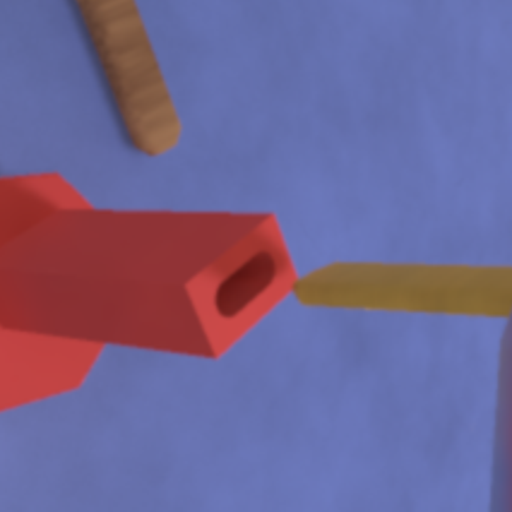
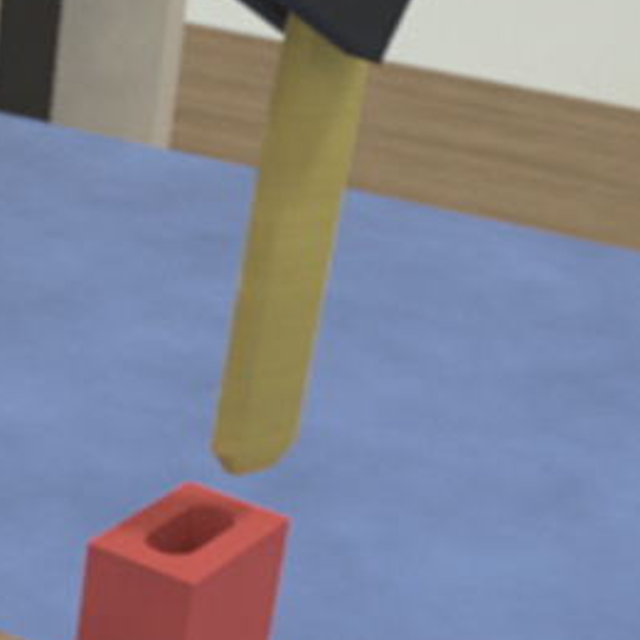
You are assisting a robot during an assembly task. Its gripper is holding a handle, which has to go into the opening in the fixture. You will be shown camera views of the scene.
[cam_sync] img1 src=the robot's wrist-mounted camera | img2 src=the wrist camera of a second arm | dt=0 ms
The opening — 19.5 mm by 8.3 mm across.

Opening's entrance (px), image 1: (246, 283)
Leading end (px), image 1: (306, 282)
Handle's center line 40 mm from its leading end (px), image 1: (469, 289)
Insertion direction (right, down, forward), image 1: [-0.82, -0.04, 0.57]
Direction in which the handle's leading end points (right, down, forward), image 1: [-0.84, -0.01, 0.54]
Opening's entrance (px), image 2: (191, 529)
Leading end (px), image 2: (249, 467)
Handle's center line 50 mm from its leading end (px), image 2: (308, 140)
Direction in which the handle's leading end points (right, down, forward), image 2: [-0.12, 0.90, 0.41]
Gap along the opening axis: 9.1 mm
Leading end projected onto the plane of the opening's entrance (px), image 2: (240, 521)
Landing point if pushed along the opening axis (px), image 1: (275, 280)

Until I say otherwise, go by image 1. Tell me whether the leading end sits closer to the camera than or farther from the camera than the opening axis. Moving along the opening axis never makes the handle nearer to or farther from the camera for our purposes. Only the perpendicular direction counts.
Farther

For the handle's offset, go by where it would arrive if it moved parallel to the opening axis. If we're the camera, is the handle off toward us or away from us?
away from us

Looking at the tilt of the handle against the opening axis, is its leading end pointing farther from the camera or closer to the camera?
Closer

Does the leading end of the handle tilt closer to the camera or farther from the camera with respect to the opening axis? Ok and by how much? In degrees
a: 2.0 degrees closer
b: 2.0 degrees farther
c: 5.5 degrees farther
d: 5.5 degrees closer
a

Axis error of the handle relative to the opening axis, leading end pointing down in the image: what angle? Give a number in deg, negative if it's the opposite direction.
1.4

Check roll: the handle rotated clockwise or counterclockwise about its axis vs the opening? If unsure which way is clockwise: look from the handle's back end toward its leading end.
Clockwise

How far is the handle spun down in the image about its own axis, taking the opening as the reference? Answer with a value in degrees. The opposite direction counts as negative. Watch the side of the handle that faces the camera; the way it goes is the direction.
-12.7

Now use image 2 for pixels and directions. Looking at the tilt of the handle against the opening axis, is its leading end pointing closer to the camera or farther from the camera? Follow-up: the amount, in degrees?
Closer, 2.2 degrees

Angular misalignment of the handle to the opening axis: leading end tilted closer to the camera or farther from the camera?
Closer
